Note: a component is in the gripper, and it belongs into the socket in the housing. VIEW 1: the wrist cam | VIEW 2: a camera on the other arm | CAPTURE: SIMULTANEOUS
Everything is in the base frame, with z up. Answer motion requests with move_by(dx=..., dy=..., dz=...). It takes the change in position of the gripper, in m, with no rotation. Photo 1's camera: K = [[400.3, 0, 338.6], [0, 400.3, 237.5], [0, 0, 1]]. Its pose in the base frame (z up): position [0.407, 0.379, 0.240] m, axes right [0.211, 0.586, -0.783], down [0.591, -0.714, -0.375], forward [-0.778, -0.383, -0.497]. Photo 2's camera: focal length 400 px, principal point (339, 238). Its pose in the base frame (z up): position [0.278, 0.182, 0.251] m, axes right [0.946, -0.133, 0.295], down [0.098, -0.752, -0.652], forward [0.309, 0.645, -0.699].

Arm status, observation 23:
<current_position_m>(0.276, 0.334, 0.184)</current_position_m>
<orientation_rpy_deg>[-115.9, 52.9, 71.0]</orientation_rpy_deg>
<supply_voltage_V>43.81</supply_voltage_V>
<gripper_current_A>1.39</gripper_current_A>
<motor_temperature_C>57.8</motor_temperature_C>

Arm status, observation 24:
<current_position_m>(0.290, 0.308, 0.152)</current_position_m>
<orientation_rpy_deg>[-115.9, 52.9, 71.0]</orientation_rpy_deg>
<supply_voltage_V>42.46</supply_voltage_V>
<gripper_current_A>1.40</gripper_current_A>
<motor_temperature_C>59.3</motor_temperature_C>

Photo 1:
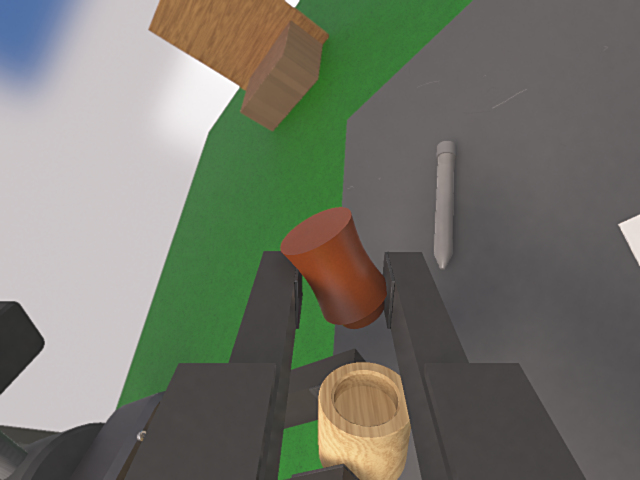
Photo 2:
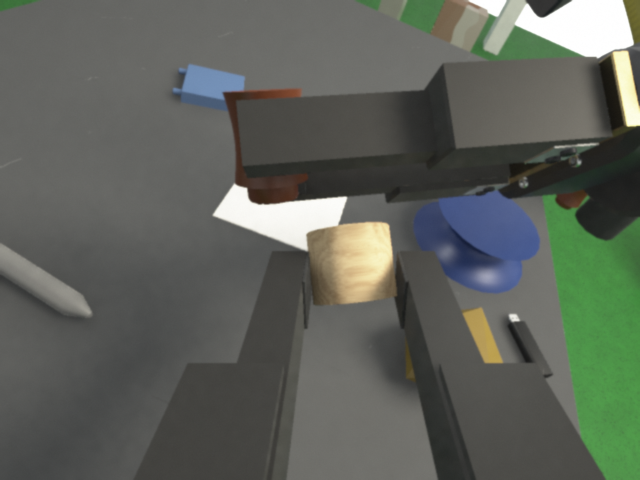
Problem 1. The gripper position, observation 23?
(0.276, 0.334, 0.184)

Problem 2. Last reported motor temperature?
59.3 C

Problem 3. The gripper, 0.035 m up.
move_by(dx=0.000, dy=0.000, dz=0.035)
